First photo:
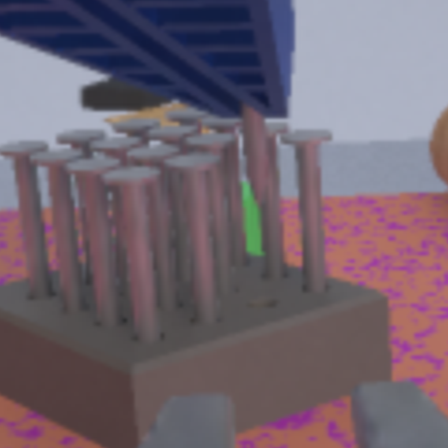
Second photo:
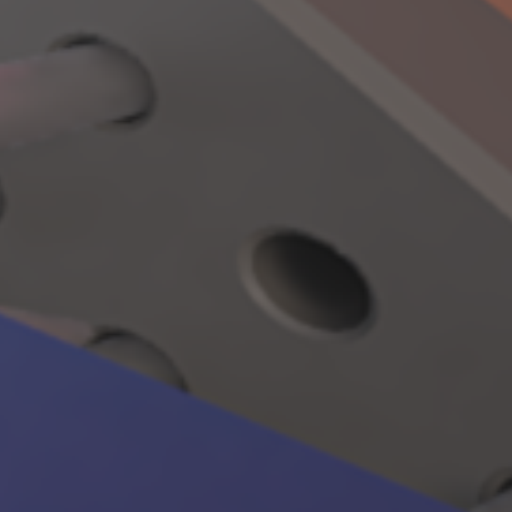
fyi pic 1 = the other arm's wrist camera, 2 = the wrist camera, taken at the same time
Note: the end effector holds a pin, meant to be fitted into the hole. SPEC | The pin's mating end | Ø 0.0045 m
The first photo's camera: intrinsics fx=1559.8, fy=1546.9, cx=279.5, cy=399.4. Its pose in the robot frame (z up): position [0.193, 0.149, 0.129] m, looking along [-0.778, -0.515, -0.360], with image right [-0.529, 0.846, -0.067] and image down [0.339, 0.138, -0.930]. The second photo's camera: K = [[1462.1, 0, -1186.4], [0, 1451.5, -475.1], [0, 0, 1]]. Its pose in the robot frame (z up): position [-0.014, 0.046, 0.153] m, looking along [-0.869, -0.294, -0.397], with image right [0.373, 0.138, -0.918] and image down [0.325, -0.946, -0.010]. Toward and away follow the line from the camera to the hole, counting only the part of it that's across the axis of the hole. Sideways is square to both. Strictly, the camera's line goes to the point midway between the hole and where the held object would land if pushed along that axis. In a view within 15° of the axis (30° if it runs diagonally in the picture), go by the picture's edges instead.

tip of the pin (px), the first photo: x=259, y=208
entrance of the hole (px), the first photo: x=262, y=303
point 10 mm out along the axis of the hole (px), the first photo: x=258, y=252
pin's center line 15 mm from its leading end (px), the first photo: x=253, y=128
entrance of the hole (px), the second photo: x=305, y=283
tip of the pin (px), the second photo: x=85, y=327
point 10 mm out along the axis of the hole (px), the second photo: x=212, y=319
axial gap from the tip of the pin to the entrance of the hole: 18.1 mm
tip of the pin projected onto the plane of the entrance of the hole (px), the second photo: x=260, y=264
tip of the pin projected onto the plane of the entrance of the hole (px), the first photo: x=266, y=300
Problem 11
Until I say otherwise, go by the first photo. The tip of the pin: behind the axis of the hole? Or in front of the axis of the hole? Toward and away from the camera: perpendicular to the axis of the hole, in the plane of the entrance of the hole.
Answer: behind
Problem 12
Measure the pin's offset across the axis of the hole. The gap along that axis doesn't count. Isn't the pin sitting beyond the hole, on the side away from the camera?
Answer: Yes
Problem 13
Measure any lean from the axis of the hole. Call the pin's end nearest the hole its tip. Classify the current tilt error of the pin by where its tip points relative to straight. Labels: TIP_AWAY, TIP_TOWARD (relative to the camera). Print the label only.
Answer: TIP_TOWARD
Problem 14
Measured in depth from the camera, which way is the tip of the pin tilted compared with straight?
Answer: Toward the camera
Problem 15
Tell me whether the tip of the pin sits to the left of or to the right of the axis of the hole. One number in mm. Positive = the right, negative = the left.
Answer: 0.7
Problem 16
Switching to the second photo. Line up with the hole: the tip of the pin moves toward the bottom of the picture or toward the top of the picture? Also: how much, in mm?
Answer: down, 1.5 mm
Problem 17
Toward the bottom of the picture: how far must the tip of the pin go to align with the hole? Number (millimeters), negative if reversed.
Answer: 1.5
